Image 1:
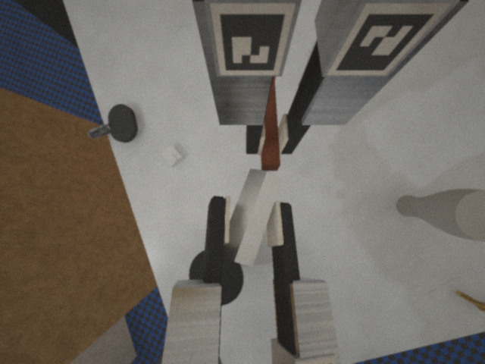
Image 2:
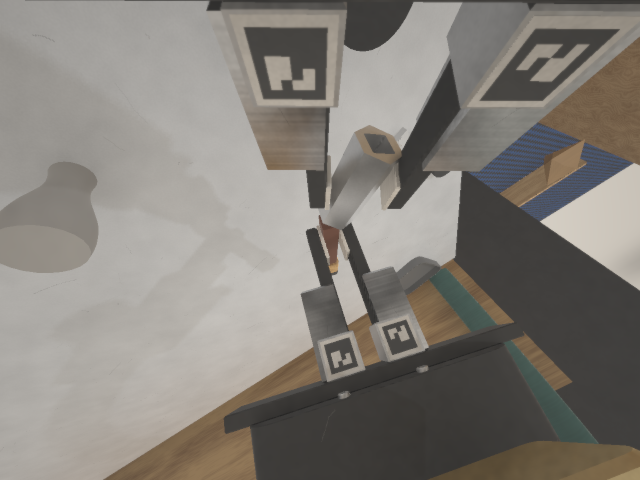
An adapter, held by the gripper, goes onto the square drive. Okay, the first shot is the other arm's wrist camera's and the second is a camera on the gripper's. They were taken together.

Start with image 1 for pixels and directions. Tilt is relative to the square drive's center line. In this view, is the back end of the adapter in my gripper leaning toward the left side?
Yes
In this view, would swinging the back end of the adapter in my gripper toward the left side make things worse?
Yes
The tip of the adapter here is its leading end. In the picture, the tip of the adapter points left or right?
right
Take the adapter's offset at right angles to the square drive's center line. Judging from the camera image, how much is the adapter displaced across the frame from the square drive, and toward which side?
3 mm toward the left
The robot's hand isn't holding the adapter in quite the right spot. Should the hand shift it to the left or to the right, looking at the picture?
It should shift it to the right.
